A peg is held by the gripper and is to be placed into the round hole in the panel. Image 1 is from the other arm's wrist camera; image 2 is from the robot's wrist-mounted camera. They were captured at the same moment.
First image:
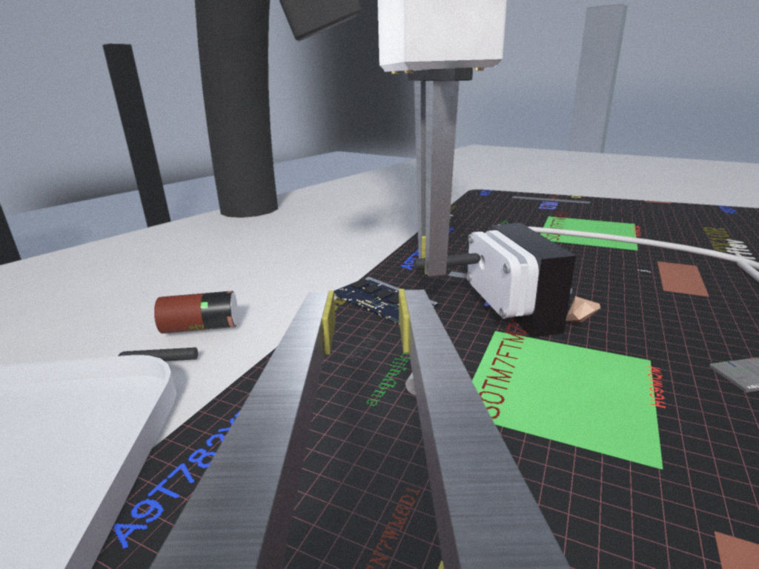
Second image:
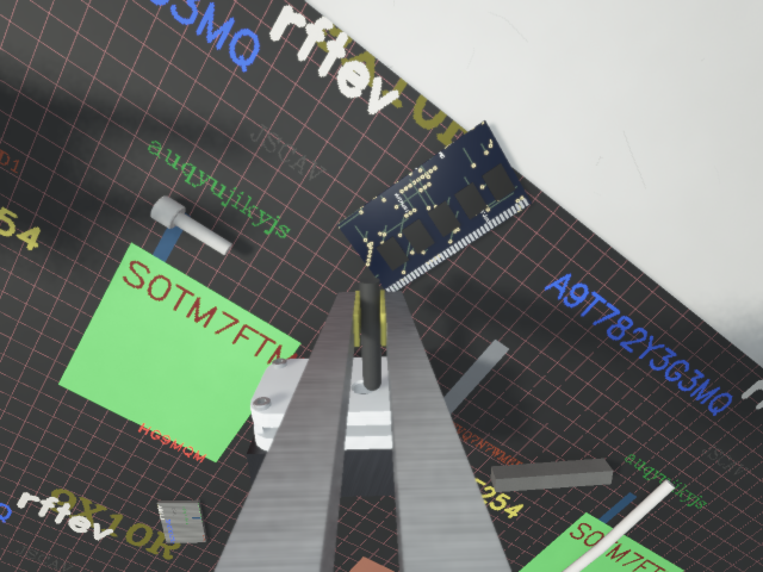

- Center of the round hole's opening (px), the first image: (482, 262)
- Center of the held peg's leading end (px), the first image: (480, 257)
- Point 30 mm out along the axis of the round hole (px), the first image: (441, 266)
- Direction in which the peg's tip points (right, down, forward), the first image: [0.98, -0.11, 0.16]
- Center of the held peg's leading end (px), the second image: (372, 389)
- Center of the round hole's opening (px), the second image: (363, 386)
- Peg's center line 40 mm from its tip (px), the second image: (370, 299)
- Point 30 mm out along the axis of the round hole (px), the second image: (361, 322)
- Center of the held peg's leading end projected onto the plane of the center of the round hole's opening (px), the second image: (372, 389)
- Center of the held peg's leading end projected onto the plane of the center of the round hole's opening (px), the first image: (480, 257)
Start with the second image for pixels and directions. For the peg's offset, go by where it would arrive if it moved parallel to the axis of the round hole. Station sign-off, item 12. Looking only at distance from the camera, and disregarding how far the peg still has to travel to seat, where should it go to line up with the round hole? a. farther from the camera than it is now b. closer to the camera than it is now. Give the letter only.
a
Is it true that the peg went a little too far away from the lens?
No
